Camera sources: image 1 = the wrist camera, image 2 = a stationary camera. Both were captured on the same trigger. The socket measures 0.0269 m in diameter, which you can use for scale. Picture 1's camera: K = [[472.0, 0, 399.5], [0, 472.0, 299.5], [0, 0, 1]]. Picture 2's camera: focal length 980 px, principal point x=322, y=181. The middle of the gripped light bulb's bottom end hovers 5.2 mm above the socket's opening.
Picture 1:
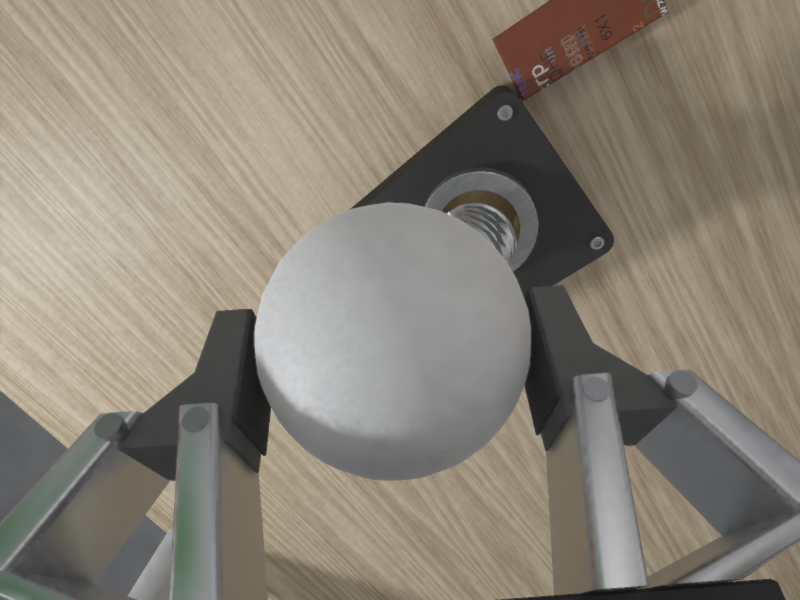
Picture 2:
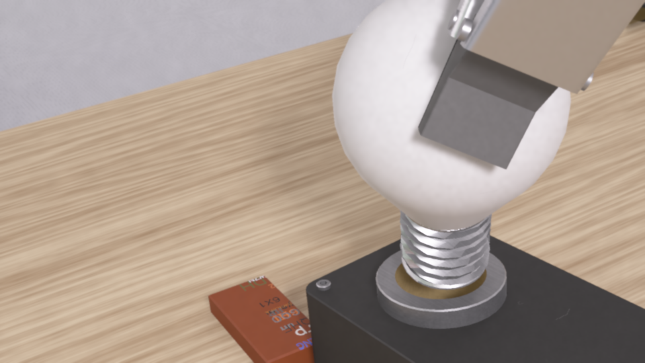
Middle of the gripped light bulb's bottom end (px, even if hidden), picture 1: x=478, y=240
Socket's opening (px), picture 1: x=477, y=230
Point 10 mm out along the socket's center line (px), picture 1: x=478, y=241
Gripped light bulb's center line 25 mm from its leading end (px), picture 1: x=450, y=272
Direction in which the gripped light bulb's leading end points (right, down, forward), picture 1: [0.44, -0.46, 0.77]
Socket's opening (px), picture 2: x=440, y=273
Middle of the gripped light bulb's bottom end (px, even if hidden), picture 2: x=444, y=258
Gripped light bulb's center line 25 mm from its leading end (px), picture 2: x=446, y=198
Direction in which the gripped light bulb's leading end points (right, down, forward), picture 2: [0.06, 0.71, 0.70]
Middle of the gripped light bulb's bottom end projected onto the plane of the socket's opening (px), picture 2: x=444, y=273
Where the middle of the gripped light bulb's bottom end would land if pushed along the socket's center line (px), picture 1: x=478, y=234
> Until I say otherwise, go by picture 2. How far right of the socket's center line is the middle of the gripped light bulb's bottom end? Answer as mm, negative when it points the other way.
+1.3
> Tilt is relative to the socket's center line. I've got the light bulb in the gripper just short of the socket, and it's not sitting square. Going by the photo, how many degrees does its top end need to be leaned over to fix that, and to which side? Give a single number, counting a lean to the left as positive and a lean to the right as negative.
3°
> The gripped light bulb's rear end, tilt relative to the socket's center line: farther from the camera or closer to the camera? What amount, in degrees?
18 degrees closer
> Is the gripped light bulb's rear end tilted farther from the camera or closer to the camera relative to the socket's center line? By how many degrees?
18 degrees closer
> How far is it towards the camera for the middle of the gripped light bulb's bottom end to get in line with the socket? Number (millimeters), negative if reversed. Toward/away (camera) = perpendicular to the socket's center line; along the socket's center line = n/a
+0.2
